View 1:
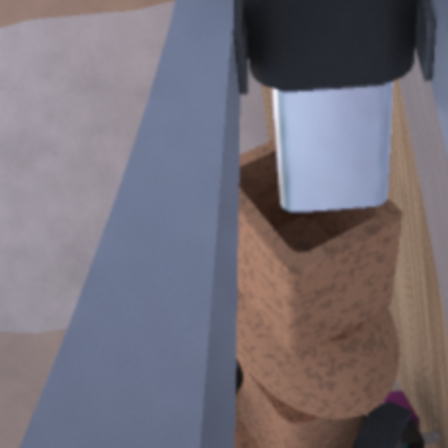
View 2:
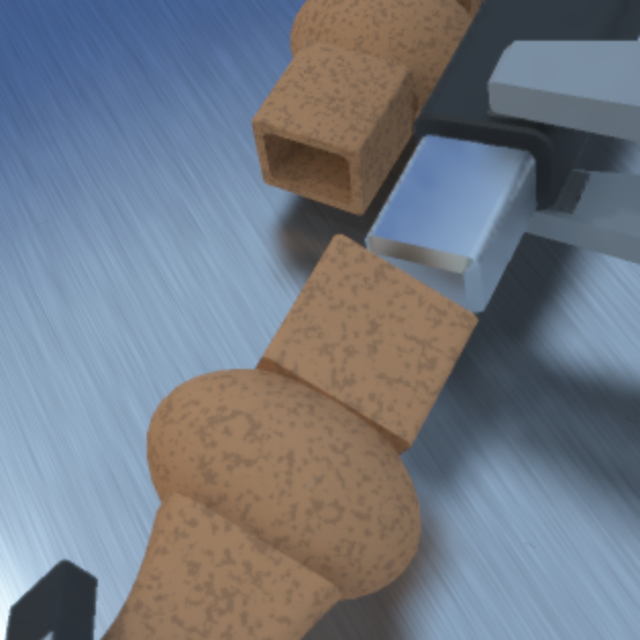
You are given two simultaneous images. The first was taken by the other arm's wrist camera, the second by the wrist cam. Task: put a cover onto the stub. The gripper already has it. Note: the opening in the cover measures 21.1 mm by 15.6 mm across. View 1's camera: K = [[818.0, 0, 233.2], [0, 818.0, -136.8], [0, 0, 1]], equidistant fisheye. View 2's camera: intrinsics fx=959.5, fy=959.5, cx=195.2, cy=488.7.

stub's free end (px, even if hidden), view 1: [330, 166]
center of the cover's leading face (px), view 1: [302, 192]
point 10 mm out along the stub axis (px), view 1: [331, 209]
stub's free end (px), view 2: [420, 283]
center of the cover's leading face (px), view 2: [387, 301]
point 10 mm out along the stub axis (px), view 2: [394, 330]
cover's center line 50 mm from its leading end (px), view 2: [243, 554]
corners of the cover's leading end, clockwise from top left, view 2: [337, 230], [481, 317], [430, 363], [303, 286]
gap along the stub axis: 8 mm
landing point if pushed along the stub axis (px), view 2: [406, 265]
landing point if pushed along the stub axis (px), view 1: [301, 160]
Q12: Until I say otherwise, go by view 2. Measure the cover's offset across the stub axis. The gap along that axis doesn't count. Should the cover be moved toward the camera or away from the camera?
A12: away from the camera
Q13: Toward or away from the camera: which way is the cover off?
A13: Toward the camera
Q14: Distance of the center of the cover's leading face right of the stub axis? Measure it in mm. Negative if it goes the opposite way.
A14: -3
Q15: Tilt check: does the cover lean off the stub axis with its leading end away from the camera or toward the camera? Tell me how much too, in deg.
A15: away, 1°
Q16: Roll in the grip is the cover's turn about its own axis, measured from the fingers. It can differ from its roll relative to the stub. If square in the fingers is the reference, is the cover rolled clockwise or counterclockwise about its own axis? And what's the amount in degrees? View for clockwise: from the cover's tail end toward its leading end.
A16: counterclockwise, 25°
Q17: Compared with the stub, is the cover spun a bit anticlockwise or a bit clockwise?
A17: clockwise
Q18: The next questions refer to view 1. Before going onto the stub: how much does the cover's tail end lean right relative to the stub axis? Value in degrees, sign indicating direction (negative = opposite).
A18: -1
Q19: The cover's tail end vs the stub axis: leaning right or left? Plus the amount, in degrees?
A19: left, 1°
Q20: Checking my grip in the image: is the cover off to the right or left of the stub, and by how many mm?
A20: Left, 4 mm
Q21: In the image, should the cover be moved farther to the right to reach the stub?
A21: Yes
